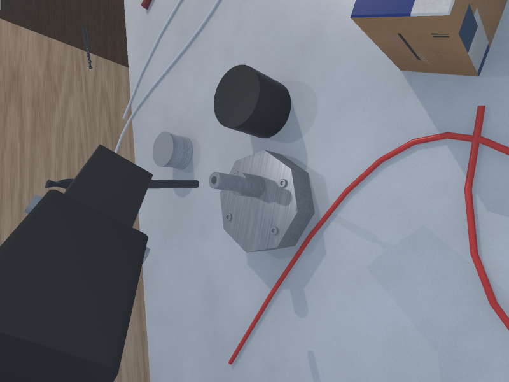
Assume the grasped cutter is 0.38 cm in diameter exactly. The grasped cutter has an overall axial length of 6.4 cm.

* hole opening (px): (213, 180)
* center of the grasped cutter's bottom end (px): (196, 183)
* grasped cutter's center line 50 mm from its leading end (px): (90, 184)
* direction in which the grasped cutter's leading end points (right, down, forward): [0.59, -0.02, 0.81]
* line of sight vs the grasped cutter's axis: 46°
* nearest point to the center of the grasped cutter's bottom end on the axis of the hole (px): (195, 177)
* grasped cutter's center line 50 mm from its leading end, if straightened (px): (85, 169)
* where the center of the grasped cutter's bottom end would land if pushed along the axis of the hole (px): (214, 186)
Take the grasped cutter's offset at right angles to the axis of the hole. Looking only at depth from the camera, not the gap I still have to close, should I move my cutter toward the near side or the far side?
Toward the far side.
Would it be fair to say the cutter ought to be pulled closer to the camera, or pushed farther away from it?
pushed
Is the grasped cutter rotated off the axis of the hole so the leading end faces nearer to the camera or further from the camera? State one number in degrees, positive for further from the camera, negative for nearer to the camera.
+5
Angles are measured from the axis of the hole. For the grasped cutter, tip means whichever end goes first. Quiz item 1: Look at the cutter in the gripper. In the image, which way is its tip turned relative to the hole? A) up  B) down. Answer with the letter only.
A
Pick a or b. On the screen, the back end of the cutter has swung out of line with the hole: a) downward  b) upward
a
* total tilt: 7°
